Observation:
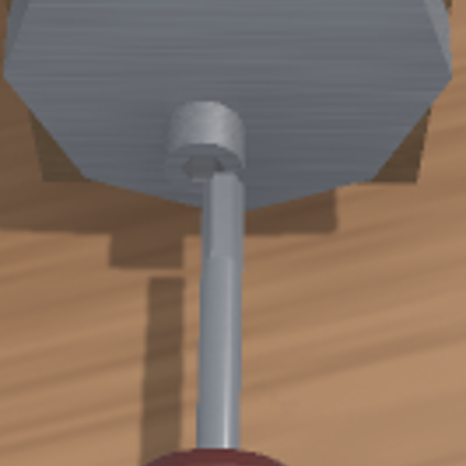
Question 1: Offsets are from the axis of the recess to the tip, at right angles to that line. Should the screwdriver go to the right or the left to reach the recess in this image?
The left

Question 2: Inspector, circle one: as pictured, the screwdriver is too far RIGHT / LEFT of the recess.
Right
